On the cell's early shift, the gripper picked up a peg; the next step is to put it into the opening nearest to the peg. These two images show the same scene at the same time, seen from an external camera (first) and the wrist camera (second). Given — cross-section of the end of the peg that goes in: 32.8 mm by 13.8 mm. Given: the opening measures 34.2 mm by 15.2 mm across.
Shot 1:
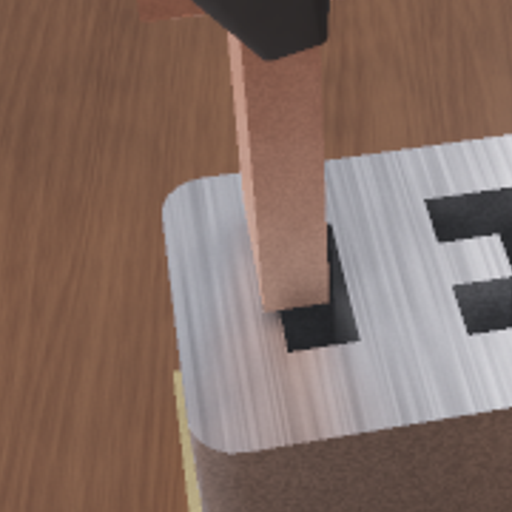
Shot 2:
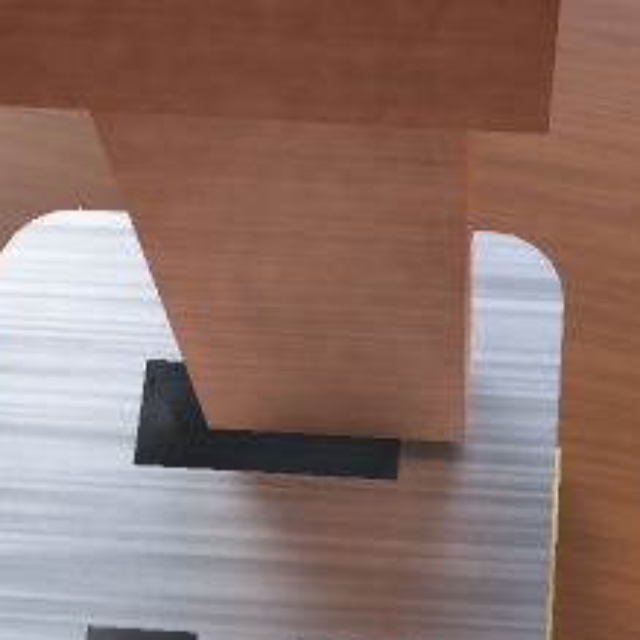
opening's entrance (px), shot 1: (310, 284)
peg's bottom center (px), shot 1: (284, 250)
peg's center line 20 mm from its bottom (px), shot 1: (280, 185)
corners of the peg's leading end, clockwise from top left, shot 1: (243, 201), (303, 193), (329, 302), (264, 312)
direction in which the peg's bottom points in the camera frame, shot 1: [0.00, 0.73, 0.69]
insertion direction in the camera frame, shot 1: [0.00, 0.73, 0.69]
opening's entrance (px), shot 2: (270, 419)
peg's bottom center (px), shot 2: (340, 386)
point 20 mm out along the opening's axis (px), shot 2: (248, 341)
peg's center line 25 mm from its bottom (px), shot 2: (323, 281)
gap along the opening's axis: 2.2 mm
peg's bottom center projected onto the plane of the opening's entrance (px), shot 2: (342, 394)
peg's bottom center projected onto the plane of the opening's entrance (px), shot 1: (285, 257)
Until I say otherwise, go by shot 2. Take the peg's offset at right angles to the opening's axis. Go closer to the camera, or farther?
Closer.
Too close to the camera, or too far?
Too far.
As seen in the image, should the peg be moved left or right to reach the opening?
Left
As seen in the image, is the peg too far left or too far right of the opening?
Too far right
